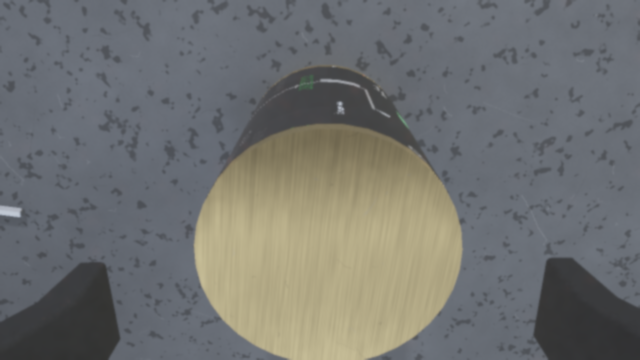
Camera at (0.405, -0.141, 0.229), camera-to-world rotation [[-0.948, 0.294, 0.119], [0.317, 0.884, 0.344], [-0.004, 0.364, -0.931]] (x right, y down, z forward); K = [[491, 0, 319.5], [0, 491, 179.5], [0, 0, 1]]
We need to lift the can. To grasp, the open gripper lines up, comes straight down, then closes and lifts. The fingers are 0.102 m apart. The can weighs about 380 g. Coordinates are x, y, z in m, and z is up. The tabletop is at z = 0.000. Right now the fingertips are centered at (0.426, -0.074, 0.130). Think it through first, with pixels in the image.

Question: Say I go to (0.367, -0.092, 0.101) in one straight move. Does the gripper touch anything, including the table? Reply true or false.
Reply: Path of the gripper's tip: (325, 301) to (512, 124)
Height above the table: 0.130 m to 0.101 m
After 0.047 m, a finger hits the can at (244, 216).
Answer: true
